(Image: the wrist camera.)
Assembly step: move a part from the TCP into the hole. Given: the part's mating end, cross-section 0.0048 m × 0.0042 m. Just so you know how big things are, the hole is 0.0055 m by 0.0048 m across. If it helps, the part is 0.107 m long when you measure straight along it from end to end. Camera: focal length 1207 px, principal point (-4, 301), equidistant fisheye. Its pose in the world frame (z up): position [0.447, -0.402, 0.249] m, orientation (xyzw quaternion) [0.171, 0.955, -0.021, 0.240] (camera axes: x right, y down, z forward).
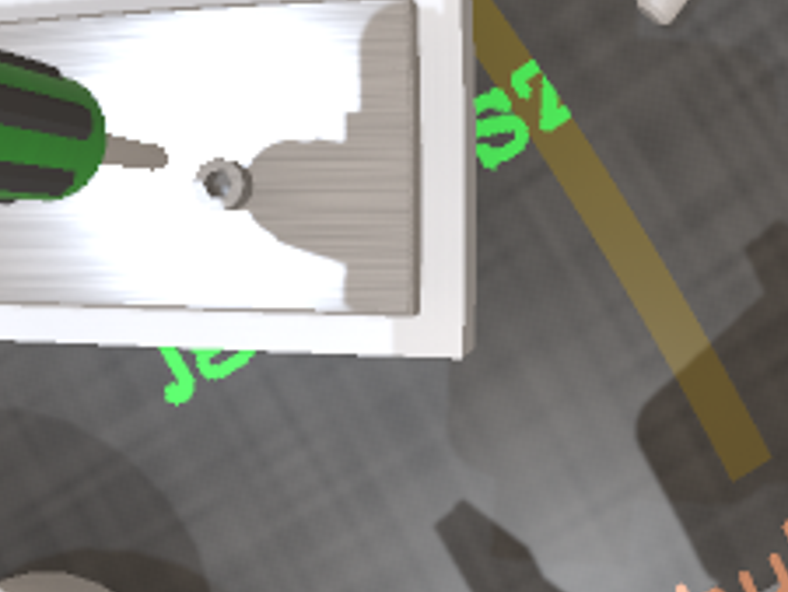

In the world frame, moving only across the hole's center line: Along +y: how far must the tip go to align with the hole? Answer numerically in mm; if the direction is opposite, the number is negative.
+6.4
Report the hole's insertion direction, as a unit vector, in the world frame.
[0.00, 0.00, -1.00]
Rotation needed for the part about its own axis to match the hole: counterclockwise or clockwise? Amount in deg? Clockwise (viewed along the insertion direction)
Hard to tell from this view: somewhere between 27.0° clockwise and 4.0° counterclockwise. I'd look again from closer, or from another side.
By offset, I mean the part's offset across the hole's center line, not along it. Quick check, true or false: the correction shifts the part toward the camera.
True
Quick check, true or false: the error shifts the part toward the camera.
False
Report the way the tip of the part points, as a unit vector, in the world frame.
[0.00, 0.00, -1.00]
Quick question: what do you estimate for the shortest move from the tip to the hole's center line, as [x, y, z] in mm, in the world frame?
[-5.5, 6.4, 0.0]
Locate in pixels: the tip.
(157, 158)
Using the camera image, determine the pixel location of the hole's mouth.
(217, 184)
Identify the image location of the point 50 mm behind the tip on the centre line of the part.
(28, 134)
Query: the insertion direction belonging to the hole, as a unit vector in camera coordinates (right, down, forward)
[0.47, -0.04, 0.88]
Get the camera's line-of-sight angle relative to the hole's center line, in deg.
17.5°
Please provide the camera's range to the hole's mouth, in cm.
21.5 cm
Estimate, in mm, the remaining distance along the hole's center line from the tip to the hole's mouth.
10.8 mm
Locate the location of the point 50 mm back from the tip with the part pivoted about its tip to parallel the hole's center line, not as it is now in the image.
(28, 134)
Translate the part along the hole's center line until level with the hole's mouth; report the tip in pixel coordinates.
(178, 162)
